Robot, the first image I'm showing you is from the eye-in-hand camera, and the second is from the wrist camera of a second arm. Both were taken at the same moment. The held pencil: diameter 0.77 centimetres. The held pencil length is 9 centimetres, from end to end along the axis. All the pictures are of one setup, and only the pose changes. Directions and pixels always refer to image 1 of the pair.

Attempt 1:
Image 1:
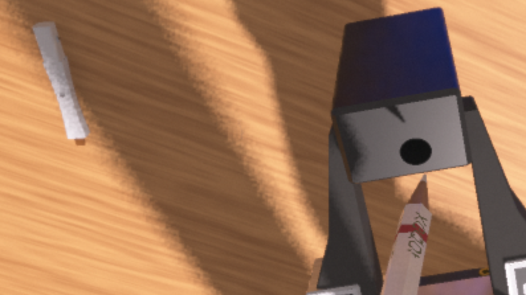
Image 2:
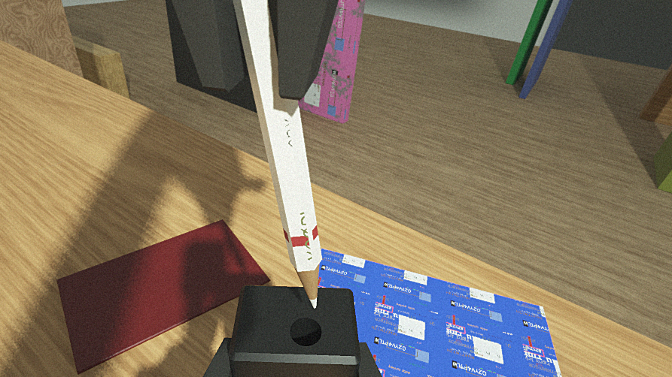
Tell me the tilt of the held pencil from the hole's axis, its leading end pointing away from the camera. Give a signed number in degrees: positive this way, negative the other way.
1

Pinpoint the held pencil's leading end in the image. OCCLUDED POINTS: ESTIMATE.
(424, 175)

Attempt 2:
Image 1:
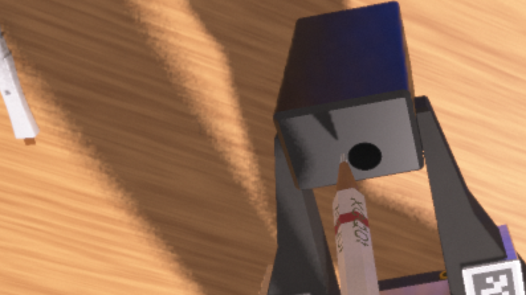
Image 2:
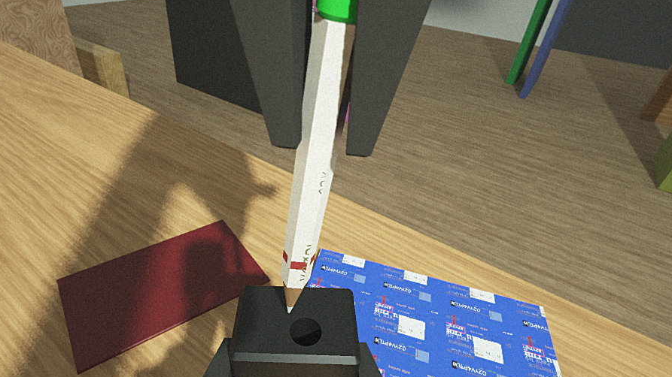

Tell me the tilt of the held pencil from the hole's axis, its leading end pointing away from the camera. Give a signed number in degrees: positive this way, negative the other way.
-4

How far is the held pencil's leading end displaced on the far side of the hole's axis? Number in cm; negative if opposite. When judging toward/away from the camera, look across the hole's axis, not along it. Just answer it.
-0.28

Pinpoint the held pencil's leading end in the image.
(342, 154)

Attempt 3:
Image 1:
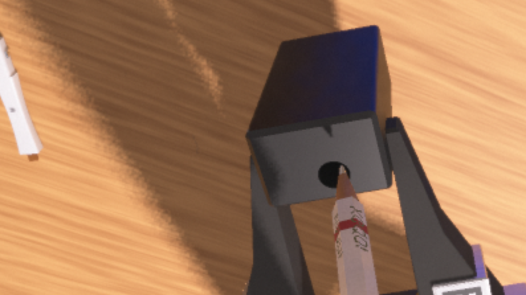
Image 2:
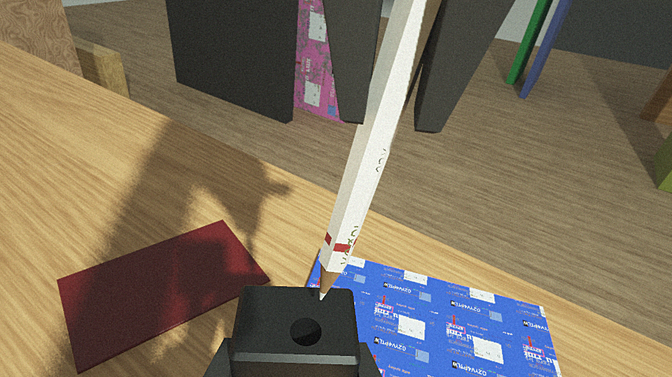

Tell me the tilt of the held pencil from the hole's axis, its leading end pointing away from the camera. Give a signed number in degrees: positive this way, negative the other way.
-2

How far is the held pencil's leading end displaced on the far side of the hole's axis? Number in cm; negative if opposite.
-0.73

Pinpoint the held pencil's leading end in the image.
(341, 166)

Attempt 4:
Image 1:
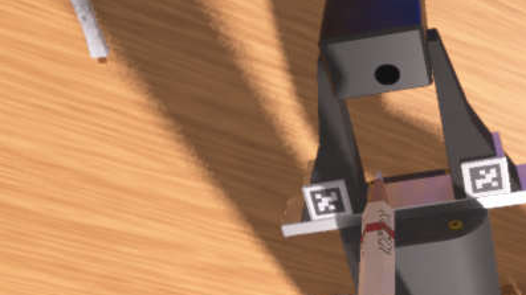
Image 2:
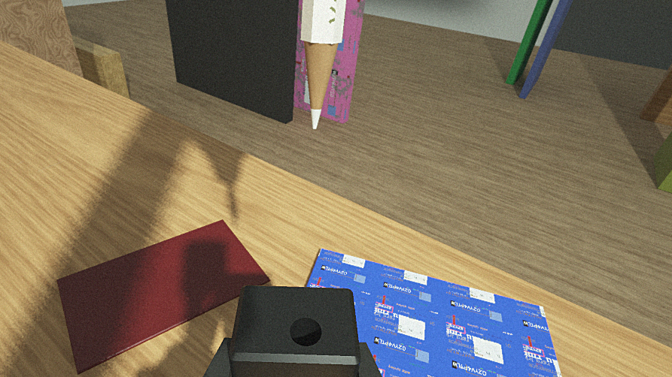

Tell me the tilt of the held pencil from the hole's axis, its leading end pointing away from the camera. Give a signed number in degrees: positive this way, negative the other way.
8

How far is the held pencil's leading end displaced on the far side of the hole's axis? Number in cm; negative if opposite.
-0.86

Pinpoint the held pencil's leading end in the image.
(379, 172)

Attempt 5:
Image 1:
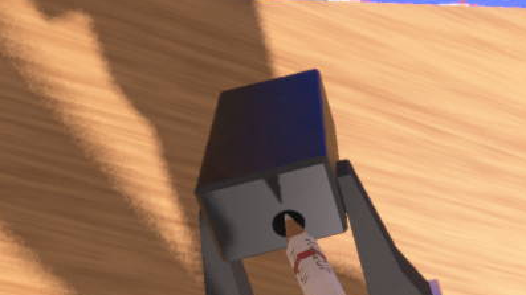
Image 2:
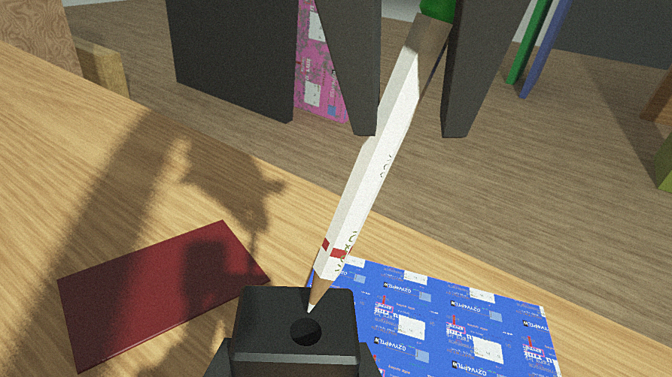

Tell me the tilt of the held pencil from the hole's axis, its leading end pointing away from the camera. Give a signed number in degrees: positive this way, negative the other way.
8

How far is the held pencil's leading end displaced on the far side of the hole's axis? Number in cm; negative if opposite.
-0.47

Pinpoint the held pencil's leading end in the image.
(286, 215)
